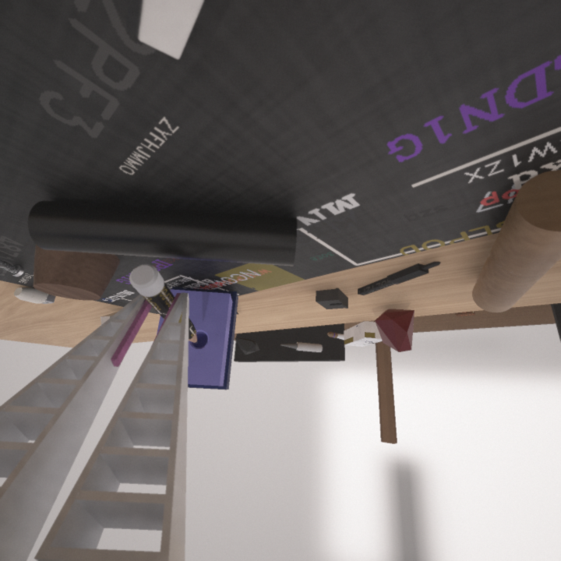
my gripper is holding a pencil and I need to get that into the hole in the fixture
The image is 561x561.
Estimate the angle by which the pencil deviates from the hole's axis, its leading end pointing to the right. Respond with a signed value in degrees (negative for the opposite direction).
+2
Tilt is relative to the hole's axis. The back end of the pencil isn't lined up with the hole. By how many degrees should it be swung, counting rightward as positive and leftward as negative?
+2°
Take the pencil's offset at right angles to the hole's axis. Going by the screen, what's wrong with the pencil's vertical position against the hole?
It's low
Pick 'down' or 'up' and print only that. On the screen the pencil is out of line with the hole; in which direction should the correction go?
up
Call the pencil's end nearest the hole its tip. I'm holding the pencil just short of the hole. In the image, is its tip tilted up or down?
Down
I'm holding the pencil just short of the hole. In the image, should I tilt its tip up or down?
Up
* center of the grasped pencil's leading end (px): (196, 342)
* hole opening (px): (199, 339)
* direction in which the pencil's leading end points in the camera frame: [-0.04, 0.45, 0.89]
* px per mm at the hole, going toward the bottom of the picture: 1.5
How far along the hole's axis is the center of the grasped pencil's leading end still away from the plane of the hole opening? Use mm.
Unclear from nearly end-on: roughly 0 to 16 mm. A side view would settle it.
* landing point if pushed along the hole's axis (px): (200, 345)
